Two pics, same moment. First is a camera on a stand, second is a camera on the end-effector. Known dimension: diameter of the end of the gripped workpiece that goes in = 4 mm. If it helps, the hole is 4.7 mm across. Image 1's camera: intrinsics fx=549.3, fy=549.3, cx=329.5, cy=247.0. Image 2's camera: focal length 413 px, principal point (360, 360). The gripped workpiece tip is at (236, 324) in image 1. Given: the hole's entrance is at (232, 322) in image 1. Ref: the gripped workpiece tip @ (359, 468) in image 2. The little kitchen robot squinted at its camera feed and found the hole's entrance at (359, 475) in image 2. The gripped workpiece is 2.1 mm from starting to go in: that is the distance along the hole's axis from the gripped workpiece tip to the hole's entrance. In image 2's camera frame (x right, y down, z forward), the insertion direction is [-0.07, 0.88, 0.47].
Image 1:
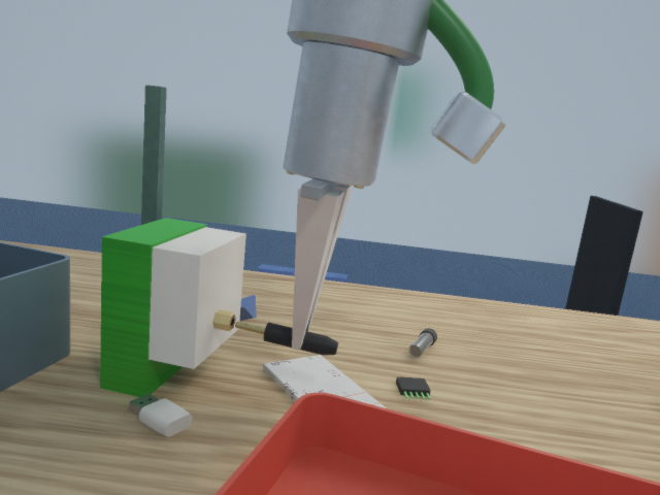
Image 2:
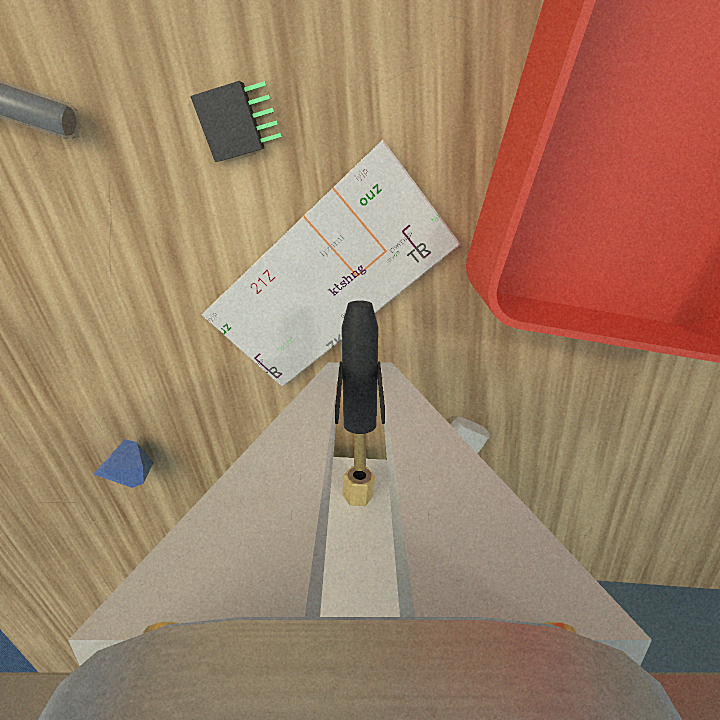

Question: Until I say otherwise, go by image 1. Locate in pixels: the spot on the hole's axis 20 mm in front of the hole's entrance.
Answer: (265, 328)
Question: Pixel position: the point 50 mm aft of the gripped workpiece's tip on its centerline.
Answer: (321, 344)
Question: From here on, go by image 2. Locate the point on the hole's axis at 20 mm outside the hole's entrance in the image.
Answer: (363, 429)
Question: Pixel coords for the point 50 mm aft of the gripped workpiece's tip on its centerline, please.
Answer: (359, 333)
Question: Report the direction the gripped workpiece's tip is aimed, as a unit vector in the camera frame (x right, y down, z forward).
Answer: [0.00, 0.91, 0.40]
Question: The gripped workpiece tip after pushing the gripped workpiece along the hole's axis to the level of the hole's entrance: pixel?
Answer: (359, 473)
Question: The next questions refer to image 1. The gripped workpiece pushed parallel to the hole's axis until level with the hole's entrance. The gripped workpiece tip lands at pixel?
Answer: (232, 323)
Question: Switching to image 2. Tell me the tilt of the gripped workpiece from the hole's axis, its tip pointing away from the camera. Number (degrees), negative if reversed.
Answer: -4.1
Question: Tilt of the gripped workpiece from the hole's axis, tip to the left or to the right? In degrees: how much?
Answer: right, 4.1°
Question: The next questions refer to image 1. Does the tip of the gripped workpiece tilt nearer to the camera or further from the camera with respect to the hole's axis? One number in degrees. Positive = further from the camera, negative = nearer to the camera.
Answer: -5.3
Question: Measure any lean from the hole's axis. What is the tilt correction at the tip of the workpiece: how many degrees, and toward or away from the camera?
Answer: 5.3° away from the camera
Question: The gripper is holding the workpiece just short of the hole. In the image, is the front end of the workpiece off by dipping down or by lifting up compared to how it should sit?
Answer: up
